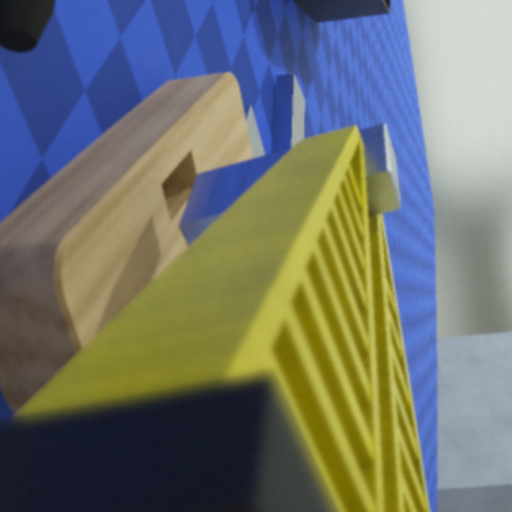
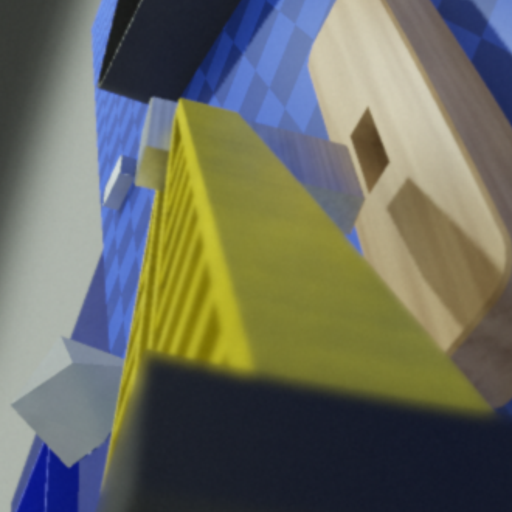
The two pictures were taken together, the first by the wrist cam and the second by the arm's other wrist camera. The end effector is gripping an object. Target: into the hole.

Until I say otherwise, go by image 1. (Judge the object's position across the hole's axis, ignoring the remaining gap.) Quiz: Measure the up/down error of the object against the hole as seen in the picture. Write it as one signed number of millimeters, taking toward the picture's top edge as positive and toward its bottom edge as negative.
-5.9 mm
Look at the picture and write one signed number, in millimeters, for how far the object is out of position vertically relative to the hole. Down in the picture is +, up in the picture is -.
+5.9 mm
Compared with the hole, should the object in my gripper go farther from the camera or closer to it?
It should go farther from the camera.
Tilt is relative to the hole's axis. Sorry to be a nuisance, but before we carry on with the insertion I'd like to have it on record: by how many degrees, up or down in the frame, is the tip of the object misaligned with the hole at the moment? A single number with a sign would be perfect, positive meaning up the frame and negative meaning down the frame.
-9°
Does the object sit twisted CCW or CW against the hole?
It sits twisted 6° CCW.
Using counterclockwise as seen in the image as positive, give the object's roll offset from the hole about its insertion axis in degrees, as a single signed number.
6
